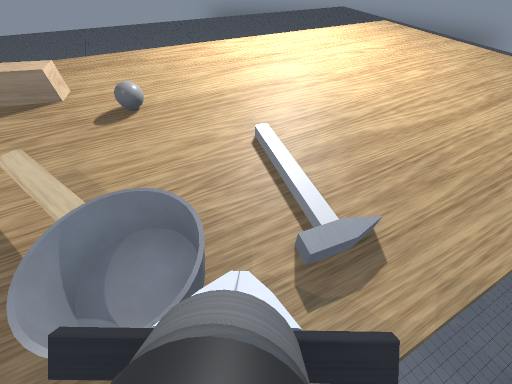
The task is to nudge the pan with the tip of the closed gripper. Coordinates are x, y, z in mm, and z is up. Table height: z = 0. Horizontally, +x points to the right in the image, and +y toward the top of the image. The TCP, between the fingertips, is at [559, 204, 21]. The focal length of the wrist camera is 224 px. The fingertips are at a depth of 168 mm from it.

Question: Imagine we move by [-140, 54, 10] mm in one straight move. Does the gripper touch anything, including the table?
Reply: Yes.
